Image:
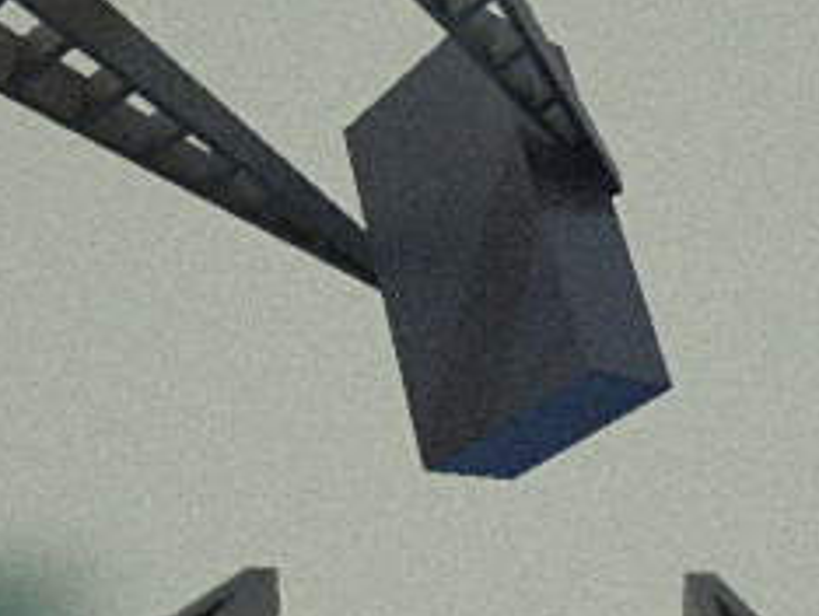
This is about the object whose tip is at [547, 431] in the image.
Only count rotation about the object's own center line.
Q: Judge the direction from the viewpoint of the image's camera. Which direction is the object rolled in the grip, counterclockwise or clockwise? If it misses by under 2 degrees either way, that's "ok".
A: Counterclockwise
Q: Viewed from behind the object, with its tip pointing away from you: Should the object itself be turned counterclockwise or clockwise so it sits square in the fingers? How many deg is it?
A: 11 degrees counterclockwise
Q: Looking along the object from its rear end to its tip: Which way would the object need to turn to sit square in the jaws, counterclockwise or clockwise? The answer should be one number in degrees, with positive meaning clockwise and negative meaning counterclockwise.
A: -11
